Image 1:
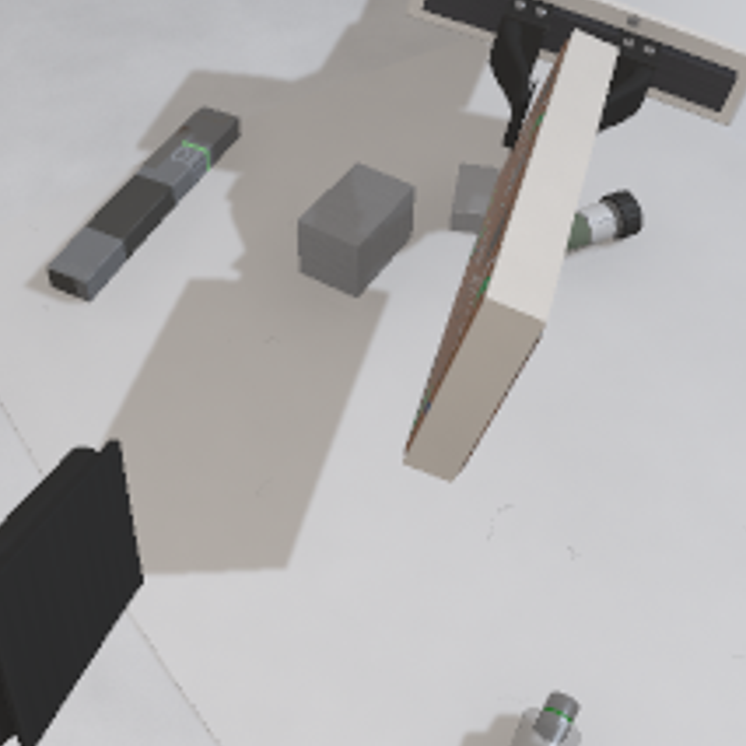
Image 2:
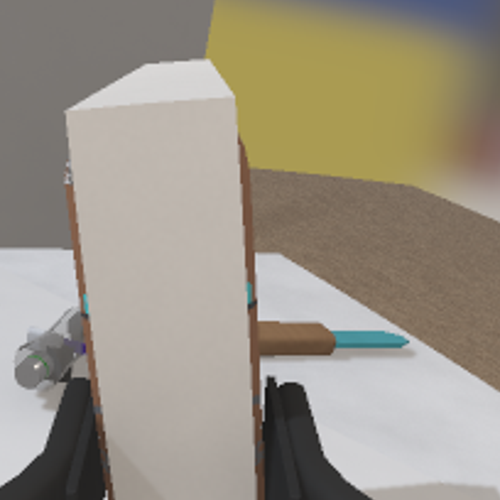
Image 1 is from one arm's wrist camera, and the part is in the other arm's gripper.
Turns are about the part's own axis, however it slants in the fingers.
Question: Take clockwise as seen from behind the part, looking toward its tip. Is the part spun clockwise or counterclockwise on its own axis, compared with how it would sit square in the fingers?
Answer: Counterclockwise
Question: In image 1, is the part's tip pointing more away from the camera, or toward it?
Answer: Toward
